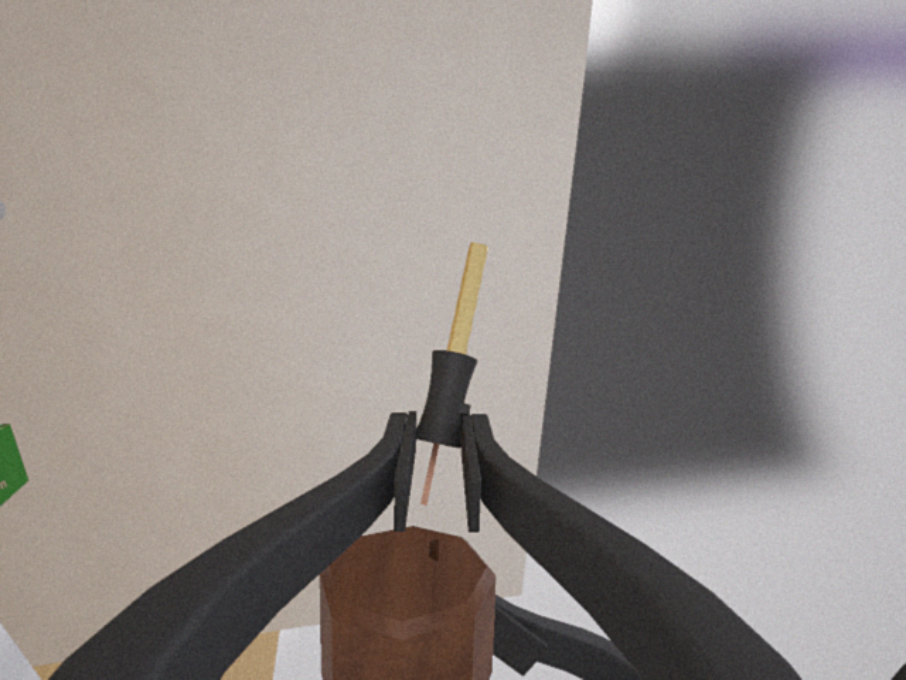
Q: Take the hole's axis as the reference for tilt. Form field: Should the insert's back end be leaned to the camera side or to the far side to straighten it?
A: The back end should be leaned 21° to the camera side.
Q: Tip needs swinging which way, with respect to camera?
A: Away from the camera.
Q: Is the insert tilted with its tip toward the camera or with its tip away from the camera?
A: It's tilted 21° with its tip toward the camera.
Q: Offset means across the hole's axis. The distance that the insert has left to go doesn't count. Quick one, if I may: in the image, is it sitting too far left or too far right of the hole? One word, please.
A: left
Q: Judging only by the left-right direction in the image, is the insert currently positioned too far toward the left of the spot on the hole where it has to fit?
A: Yes
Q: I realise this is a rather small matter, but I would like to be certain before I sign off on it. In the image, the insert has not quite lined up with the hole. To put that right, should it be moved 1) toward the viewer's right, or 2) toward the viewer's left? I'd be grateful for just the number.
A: 1
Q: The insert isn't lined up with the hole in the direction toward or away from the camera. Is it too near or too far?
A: Too far
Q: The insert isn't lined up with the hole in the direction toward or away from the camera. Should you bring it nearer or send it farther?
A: Nearer
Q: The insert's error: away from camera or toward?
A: Away from the camera.
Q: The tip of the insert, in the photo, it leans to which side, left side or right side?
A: left
